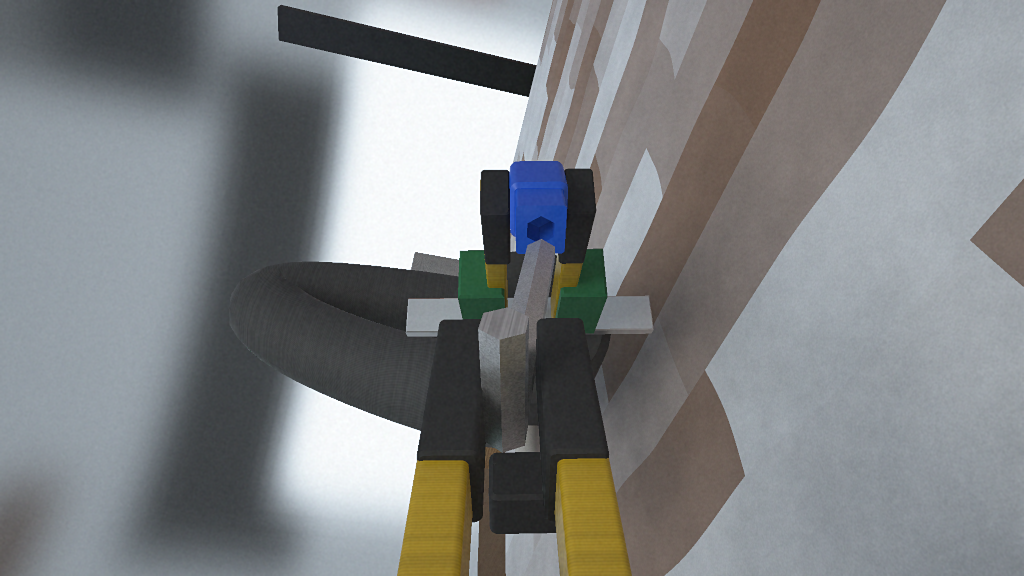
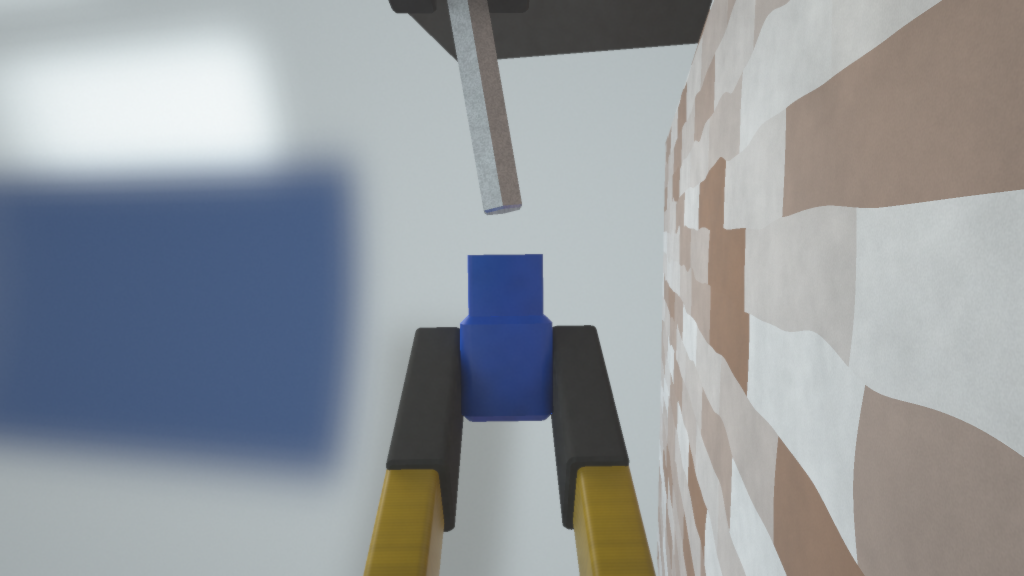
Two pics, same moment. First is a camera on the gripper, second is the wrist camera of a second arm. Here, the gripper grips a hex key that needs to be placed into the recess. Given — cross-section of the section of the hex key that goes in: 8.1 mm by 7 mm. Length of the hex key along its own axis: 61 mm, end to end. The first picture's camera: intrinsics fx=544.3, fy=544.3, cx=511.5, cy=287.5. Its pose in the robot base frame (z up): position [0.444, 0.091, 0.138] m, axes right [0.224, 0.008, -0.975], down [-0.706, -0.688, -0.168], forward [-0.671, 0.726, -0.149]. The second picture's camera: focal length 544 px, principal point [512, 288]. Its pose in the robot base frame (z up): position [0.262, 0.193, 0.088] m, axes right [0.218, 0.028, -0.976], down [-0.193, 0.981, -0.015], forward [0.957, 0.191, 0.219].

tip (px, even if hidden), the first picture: [541, 252]
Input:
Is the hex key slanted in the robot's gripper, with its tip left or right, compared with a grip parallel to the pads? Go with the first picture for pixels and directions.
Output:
right
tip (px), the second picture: [503, 211]
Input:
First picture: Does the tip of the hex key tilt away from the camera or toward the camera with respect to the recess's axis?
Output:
away
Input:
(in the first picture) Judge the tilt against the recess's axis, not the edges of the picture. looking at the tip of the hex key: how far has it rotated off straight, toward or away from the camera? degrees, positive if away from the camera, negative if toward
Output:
+2°
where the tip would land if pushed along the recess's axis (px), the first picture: [539, 236]
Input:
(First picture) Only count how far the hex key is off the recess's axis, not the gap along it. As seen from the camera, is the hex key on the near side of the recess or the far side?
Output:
far
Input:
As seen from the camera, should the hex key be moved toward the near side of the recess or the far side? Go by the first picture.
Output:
near
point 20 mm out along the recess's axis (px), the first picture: [545, 270]
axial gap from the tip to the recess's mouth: 8.0 mm
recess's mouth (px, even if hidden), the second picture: [505, 255]
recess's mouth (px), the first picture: [540, 230]
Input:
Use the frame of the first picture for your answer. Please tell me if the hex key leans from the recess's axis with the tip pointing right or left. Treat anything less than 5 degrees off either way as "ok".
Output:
right
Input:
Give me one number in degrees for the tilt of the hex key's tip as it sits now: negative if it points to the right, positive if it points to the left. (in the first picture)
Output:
-9°
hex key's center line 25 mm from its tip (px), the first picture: [529, 308]
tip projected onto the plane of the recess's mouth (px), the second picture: [503, 255]
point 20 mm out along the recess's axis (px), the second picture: [503, 147]
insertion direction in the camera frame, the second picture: [0.01, 1.00, 0.02]
